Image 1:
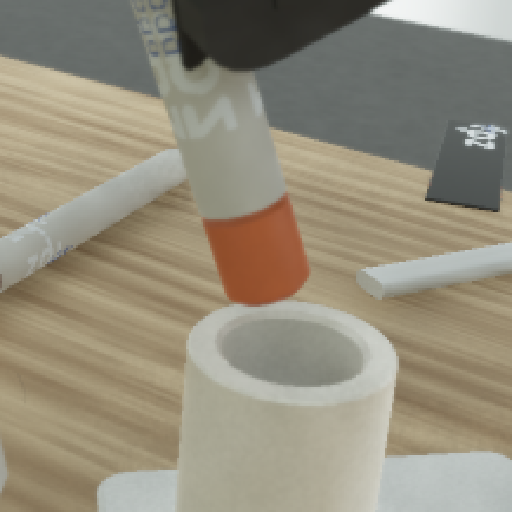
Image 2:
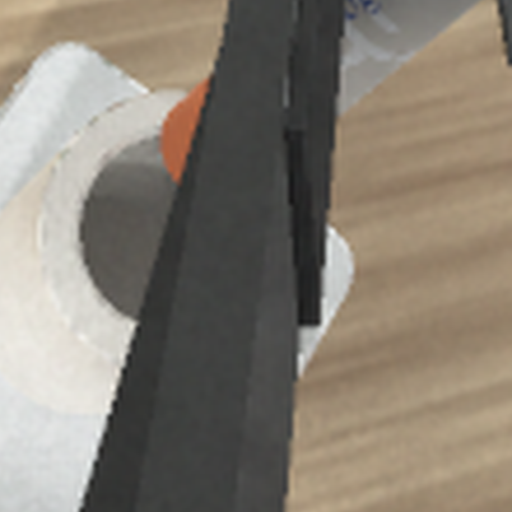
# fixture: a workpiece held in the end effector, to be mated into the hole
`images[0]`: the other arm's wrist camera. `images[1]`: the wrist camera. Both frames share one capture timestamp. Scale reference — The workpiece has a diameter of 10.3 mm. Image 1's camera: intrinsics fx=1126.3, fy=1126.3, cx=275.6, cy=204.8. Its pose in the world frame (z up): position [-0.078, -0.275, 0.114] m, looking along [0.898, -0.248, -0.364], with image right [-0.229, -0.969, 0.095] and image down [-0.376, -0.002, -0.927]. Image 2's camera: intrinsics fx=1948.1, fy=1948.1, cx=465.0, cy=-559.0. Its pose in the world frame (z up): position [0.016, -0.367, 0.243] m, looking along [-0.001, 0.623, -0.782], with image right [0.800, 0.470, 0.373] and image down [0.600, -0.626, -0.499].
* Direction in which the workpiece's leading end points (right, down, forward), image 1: [0.27, 0.90, 0.34]
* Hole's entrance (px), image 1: (293, 346)
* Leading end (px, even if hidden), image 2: (203, 155)
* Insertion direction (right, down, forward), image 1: [-0.09, 0.93, 0.36]
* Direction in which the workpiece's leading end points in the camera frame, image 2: [-0.58, 0.63, 0.52]
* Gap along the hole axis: 9.0 mm

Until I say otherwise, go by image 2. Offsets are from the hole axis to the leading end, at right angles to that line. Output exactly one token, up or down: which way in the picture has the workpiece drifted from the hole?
up

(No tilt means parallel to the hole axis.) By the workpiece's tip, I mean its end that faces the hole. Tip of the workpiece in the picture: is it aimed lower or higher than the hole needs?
lower
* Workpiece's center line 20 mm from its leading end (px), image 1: (221, 130)
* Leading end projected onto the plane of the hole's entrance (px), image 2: (178, 174)
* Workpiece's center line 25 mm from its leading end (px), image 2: (349, 30)
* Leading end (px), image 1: (270, 288)
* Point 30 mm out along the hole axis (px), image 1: (319, 111)
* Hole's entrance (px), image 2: (172, 227)

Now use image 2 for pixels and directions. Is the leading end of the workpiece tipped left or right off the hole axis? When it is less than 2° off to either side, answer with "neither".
Left
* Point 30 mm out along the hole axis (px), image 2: (263, 162)
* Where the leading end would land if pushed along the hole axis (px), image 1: (263, 356)

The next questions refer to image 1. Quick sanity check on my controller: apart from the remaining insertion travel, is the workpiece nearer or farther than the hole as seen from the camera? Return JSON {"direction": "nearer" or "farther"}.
{"direction": "nearer"}
